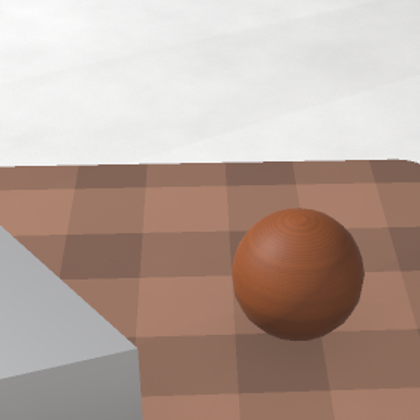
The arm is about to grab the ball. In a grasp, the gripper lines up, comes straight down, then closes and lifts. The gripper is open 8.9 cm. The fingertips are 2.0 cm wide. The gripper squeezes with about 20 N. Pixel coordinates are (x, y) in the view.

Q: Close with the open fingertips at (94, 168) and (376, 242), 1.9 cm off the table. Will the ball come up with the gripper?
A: No.
